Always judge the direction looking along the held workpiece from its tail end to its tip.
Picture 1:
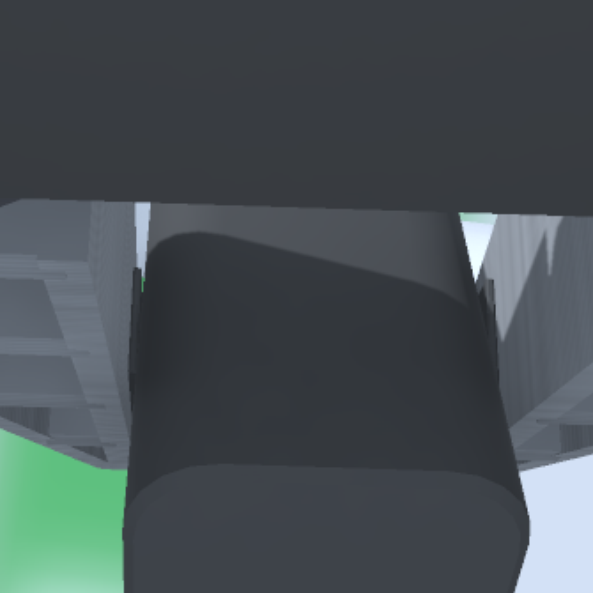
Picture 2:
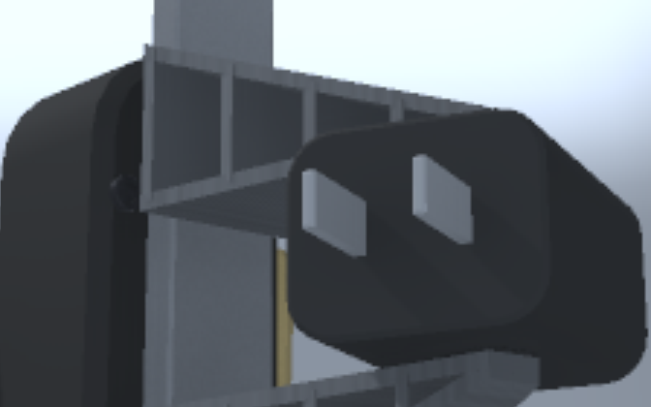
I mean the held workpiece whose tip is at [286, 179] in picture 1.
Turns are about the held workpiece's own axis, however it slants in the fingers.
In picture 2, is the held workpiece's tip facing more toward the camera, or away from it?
toward

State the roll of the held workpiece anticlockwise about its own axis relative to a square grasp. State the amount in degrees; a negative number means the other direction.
0
